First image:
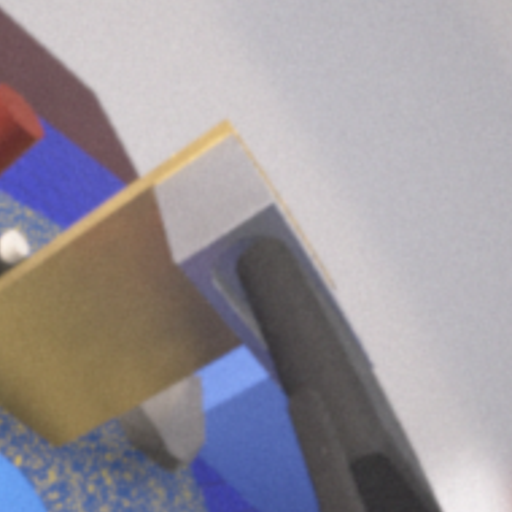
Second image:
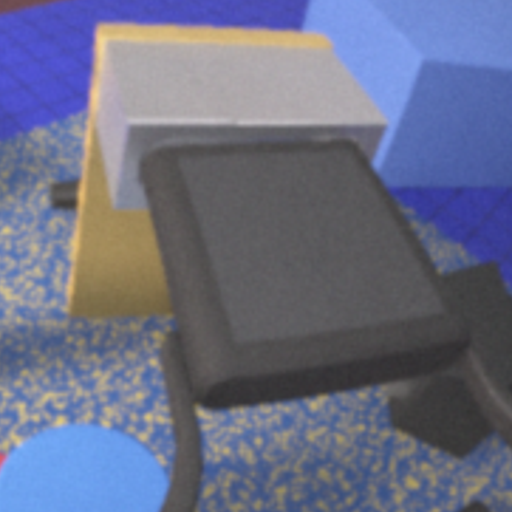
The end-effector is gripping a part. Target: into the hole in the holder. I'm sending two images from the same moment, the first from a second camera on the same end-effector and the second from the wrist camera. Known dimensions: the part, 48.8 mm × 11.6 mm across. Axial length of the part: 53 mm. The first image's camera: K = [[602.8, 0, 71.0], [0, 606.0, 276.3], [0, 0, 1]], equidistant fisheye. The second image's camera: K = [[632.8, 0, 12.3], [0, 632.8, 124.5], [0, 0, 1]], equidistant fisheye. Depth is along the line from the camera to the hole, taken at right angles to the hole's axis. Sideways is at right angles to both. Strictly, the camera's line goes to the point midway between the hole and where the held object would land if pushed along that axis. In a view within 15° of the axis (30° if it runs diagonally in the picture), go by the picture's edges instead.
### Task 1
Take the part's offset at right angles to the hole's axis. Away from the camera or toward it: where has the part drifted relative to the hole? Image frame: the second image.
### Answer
Toward it
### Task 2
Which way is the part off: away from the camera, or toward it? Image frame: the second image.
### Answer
toward
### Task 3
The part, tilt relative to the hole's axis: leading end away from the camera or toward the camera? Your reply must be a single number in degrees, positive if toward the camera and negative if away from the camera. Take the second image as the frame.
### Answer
-1
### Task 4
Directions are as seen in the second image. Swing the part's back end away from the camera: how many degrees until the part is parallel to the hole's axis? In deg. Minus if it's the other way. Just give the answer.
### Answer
1
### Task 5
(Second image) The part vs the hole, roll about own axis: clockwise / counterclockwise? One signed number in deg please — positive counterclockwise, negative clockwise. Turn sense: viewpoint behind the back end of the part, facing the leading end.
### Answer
3
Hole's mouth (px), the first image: (290, 322)
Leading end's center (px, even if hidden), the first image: (305, 314)
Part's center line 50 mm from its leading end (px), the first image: (393, 504)
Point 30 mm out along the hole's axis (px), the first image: (332, 423)
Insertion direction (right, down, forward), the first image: [-0.01, -0.58, 0.81]
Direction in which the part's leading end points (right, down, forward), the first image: [-0.02, -0.57, 0.82]
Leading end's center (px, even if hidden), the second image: (254, 161)
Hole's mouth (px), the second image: (257, 167)
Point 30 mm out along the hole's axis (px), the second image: (304, 271)
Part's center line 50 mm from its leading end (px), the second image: (342, 362)
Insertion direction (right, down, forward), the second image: [-0.01, -0.58, 0.81]
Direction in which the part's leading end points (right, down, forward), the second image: [0.00, -0.57, 0.82]
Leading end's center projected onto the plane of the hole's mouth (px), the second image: (250, 151)
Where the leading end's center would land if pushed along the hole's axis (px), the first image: (301, 305)
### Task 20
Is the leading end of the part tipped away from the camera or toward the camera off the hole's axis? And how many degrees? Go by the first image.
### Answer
Away, 1 degree
